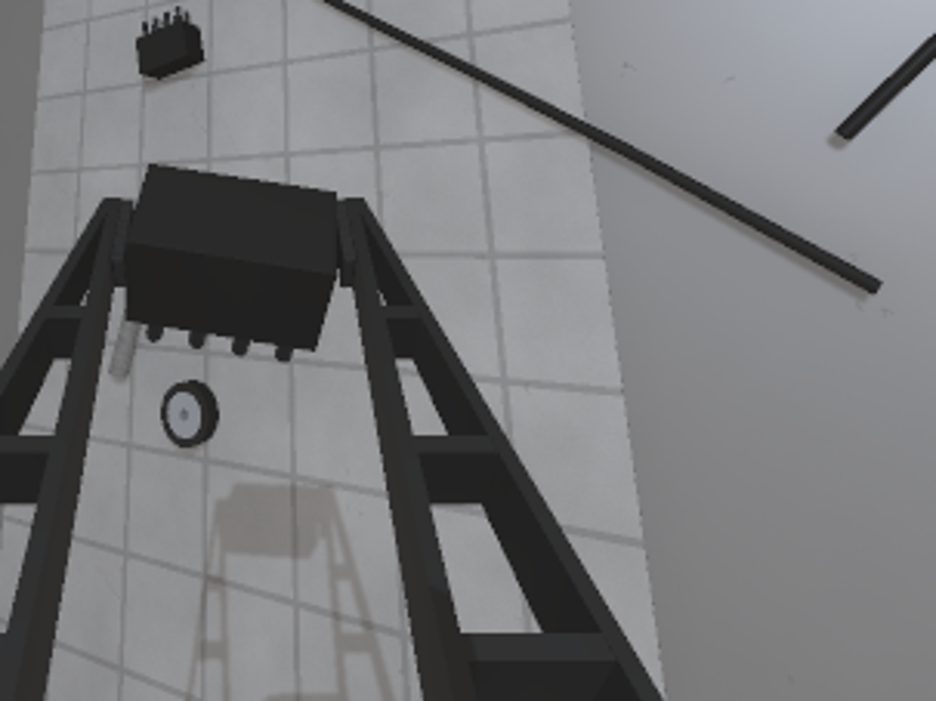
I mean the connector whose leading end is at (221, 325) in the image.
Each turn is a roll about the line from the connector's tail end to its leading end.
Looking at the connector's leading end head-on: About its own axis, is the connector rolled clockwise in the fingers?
No
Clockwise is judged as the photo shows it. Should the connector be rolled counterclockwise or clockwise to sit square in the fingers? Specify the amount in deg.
7° counterclockwise
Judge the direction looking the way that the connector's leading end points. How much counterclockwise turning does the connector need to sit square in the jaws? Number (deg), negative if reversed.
7
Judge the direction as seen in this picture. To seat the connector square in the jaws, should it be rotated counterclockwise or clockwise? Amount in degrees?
7° counterclockwise
